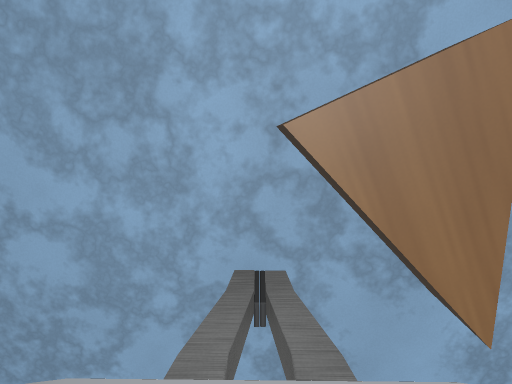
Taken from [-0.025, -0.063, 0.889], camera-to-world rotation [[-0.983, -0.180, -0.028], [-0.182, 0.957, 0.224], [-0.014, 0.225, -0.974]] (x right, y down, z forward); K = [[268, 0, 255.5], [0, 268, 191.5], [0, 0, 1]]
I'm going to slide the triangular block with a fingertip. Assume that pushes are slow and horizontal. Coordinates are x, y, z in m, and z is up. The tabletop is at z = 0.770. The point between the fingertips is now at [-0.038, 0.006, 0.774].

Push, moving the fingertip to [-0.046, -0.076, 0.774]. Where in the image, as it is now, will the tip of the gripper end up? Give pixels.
[316, 107]

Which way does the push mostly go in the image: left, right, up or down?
up

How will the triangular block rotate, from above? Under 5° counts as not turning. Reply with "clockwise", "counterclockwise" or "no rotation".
clockwise
